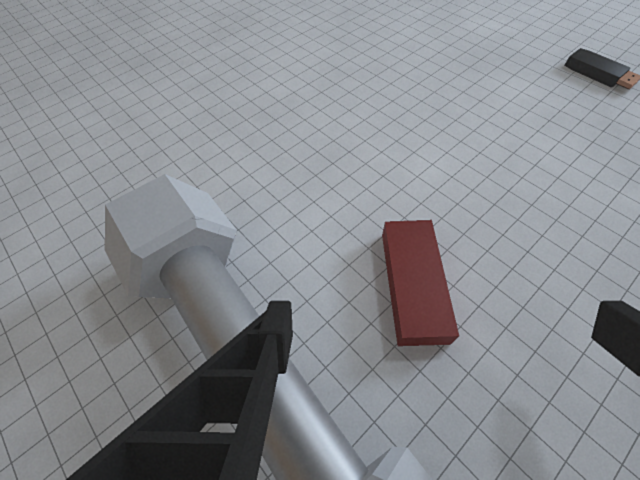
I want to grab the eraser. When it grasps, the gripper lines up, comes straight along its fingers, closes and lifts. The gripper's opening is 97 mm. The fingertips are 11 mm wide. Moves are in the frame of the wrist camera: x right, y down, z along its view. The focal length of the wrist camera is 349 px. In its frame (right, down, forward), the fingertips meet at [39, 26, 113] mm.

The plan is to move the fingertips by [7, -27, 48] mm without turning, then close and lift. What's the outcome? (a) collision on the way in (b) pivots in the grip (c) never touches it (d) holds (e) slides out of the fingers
d

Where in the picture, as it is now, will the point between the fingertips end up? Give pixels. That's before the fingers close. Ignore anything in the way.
[419, 236]

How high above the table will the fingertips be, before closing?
14 mm

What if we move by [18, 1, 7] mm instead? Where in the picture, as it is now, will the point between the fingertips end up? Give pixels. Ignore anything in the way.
[486, 317]
